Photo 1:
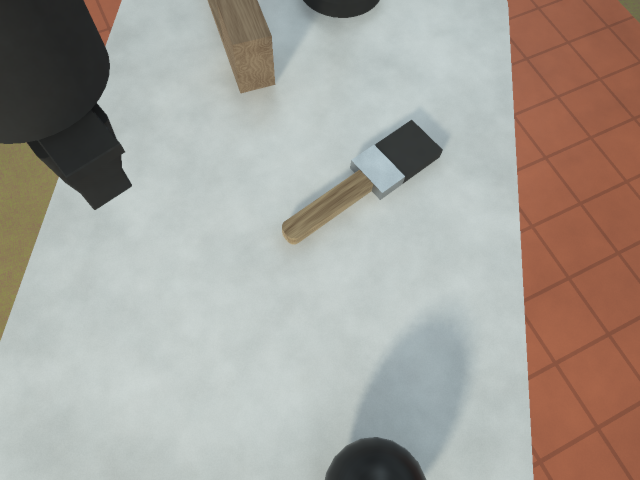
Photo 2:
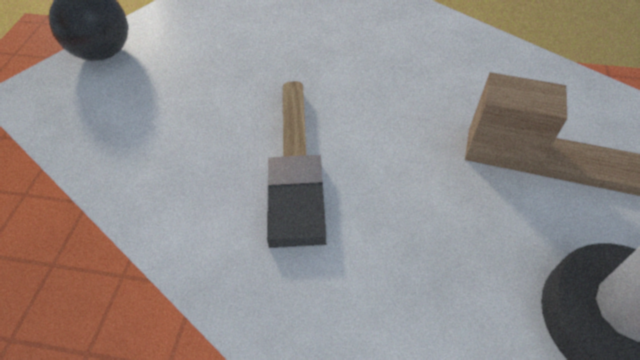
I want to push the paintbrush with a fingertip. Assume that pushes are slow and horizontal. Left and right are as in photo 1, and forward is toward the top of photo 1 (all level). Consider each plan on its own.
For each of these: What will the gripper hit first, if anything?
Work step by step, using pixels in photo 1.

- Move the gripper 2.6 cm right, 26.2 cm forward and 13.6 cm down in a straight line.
Path of the gripper's tip: (107, 189) to (226, 22)
Height above the table: 14.7 cm to 1.1 cm
After 23.5 cm, a finger hits the stepped block at (224, 23).
Answer: The stepped block

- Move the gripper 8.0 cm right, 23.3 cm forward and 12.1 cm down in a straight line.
Path of the gripper's tip: (107, 189) to (281, 34)
Height above the table: 14.7 cm to 2.6 cm
After 21.3 cm, a finger hits the stepped block at (260, 38).
Answer: The stepped block
